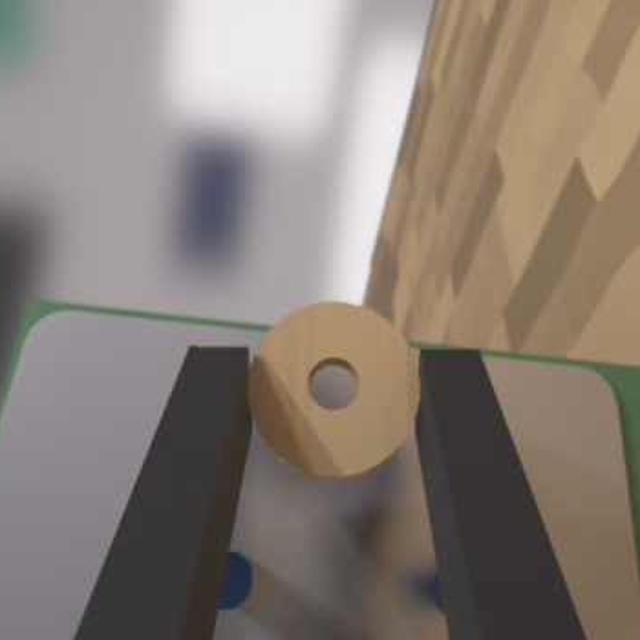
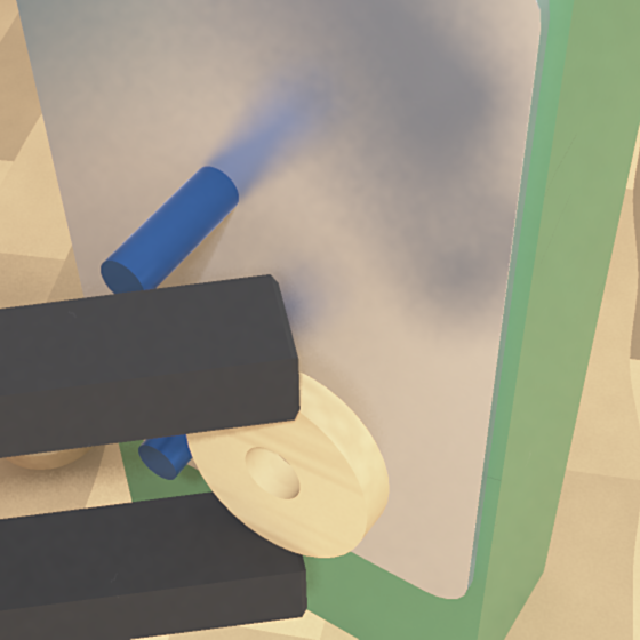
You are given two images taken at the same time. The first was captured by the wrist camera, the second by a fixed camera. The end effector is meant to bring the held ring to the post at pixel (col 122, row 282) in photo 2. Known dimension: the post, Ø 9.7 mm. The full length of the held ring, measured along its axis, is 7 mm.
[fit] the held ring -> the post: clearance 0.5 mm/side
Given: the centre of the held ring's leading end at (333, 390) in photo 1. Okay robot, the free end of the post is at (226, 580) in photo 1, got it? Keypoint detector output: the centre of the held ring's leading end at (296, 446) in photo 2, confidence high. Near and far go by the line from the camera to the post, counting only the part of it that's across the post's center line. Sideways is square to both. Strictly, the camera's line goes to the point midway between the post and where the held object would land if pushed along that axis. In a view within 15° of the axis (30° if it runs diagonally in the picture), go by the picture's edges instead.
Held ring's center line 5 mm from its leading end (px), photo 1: (333, 385)
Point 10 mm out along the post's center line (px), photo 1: (225, 583)
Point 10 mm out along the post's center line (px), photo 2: (85, 319)
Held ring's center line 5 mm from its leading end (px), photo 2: (279, 465)
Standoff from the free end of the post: 0.32 cm
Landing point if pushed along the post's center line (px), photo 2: (306, 433)
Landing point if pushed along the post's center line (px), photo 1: (332, 393)

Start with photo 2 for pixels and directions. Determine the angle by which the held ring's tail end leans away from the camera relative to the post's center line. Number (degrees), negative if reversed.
-5

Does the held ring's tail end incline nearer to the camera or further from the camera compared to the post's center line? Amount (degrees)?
Nearer, 5°

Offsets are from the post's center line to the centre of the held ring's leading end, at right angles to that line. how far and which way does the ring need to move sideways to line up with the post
40.2 mm left

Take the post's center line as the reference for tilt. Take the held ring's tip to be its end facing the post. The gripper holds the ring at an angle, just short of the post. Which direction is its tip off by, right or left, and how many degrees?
Right, 4 degrees

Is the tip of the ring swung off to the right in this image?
Yes.

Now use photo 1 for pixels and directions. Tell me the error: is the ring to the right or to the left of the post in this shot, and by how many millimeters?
To the right, 20.1 millimeters

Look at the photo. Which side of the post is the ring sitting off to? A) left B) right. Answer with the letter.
B
